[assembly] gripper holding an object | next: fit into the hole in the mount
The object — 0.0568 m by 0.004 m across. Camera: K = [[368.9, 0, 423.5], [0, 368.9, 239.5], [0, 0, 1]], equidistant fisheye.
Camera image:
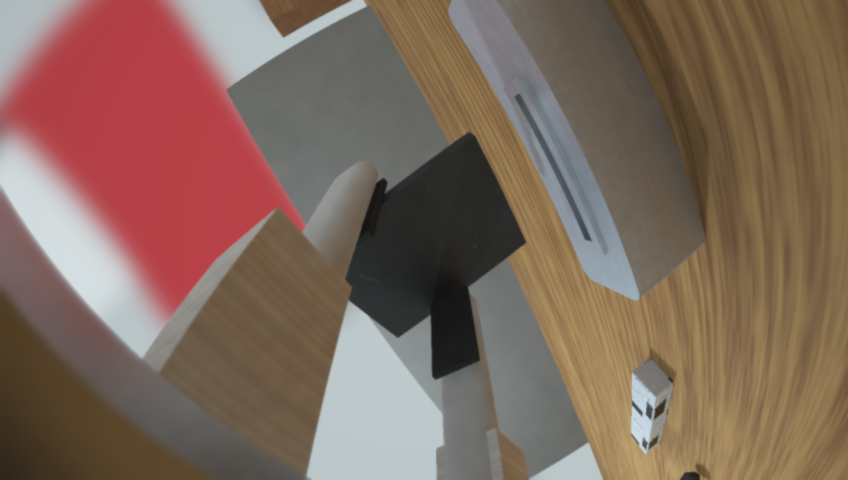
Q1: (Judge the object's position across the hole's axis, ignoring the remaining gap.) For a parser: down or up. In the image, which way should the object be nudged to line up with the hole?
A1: down

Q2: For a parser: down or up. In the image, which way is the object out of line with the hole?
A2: up

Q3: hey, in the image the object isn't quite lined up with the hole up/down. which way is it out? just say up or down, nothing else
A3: up

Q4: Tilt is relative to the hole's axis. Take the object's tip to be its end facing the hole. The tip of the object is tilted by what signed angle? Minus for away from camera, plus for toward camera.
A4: +3°

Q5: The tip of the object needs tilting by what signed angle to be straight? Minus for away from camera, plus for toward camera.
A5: -3°

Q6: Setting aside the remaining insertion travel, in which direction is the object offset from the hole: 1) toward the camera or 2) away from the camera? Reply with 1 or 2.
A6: 2

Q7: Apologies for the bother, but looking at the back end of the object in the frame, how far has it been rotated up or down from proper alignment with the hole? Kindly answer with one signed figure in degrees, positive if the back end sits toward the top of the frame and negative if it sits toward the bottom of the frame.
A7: -6°

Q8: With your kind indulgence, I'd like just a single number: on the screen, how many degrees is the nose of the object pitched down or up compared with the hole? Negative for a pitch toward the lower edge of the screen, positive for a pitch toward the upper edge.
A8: +6°

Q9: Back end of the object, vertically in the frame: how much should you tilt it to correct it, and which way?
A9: 6°, up
